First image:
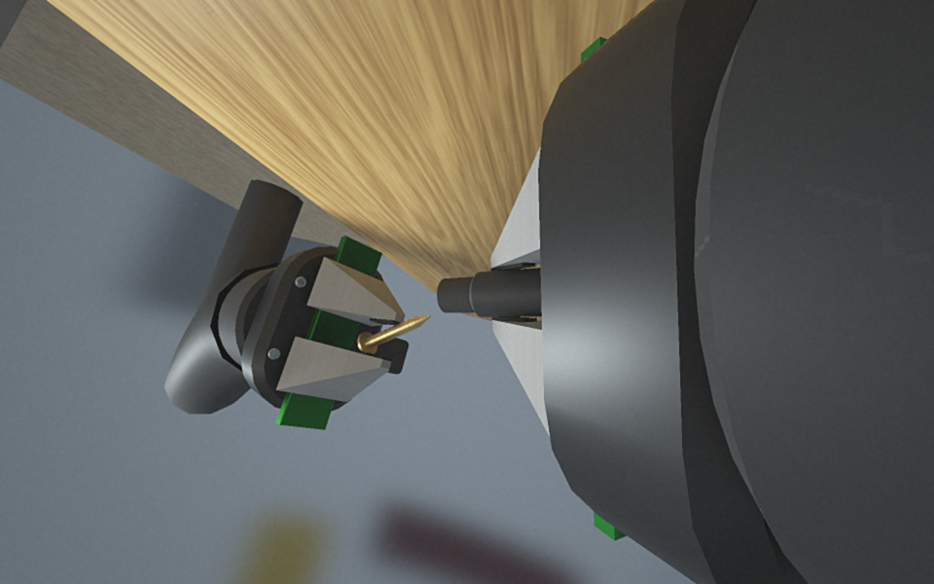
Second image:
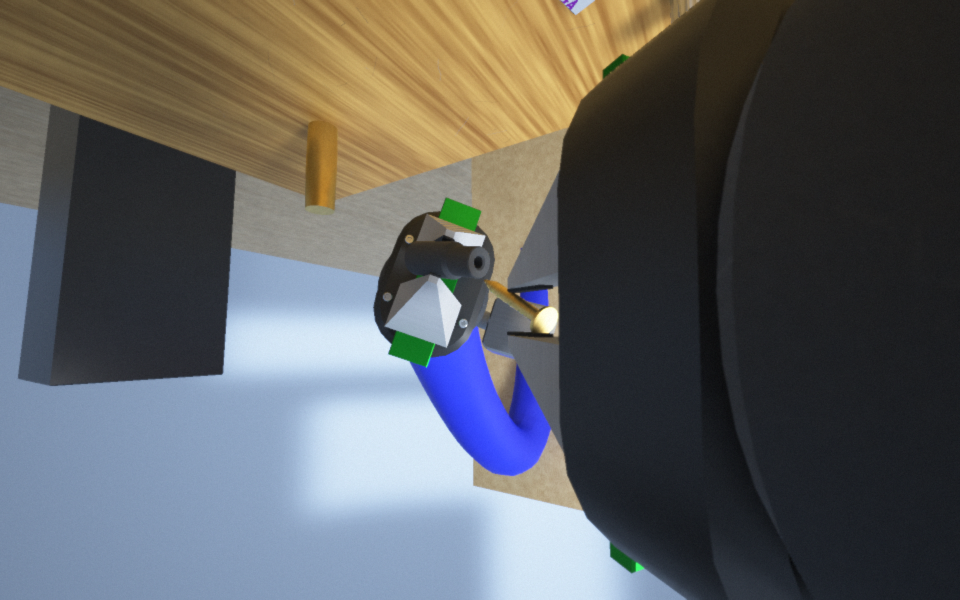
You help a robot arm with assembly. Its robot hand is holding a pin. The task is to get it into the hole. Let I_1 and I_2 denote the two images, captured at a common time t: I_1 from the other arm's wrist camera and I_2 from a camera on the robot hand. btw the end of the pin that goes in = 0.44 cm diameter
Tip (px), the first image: (430, 316)
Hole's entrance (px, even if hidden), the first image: (444, 295)
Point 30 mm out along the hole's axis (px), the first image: (376, 298)
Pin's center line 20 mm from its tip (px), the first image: (389, 334)
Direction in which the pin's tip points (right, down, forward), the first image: [0.82, -0.37, -0.43]
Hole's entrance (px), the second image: (479, 262)
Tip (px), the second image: (484, 280)
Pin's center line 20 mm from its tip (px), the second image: (519, 304)
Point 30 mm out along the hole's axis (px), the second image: (546, 267)
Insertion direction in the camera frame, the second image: [-0.70, -0.13, 0.70]
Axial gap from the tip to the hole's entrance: 7 mm
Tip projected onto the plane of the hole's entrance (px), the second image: (470, 278)
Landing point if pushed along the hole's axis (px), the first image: (447, 316)

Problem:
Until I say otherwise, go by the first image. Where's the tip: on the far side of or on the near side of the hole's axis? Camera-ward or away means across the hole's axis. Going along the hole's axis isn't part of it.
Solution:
Far side

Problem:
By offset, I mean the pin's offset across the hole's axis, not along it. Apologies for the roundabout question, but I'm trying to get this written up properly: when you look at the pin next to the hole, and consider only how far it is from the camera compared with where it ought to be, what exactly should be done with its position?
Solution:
Move it closer to the camera

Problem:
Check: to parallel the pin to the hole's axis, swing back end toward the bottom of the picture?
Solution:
No

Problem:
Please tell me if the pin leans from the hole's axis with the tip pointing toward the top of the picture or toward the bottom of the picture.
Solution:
Up

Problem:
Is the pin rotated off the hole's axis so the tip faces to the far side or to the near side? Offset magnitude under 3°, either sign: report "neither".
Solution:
neither

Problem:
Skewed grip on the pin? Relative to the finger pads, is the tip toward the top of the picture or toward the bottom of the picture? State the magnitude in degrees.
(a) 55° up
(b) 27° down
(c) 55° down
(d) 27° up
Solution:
d

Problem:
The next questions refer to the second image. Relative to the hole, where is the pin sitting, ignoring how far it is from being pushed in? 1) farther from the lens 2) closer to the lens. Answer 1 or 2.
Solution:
2

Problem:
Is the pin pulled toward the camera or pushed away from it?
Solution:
pulled
